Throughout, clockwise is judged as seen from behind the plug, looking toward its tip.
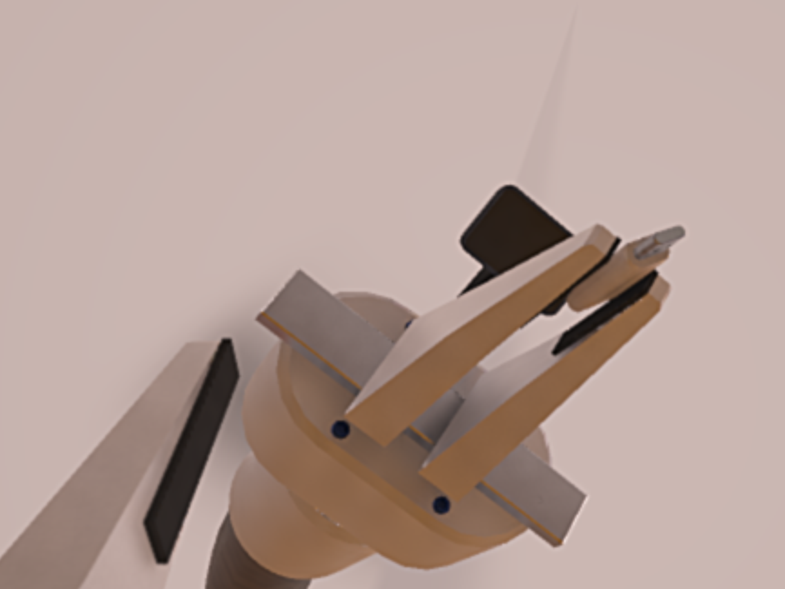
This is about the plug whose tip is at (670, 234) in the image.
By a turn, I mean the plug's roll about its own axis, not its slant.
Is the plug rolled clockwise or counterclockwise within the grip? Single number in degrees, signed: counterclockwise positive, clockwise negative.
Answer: 30
